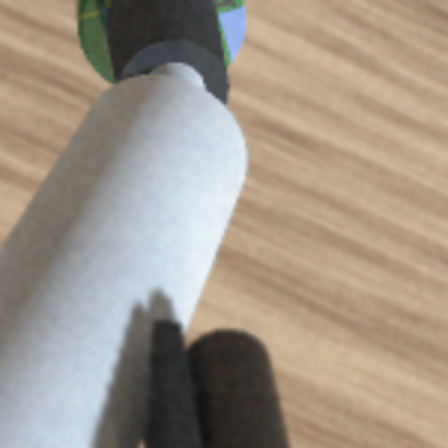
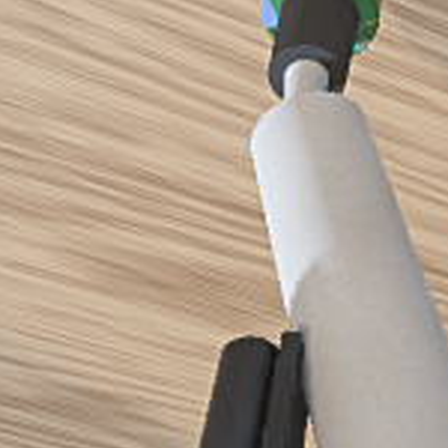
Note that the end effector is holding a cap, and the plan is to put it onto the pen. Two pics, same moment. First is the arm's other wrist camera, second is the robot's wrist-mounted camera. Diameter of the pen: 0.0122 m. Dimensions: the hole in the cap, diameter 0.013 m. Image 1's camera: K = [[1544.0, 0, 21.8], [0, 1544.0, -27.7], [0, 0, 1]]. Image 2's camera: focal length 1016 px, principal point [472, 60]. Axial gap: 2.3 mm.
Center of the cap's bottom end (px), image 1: [163, 151]
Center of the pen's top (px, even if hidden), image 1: [182, 141]
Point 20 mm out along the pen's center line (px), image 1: [204, 260]
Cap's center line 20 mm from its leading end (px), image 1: [106, 261]
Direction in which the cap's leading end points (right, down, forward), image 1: [0.30, -0.33, 0.89]
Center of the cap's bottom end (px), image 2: [310, 137]
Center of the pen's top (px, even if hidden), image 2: [297, 124]
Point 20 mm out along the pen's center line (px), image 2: [274, 233]
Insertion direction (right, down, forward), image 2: [-0.01, -0.57, 0.82]
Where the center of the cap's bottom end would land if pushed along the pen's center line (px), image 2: [312, 126]
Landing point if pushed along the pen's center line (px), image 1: [161, 138]

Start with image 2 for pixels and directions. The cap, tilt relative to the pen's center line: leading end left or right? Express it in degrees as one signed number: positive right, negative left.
-17

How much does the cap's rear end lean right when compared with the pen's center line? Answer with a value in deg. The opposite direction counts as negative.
17
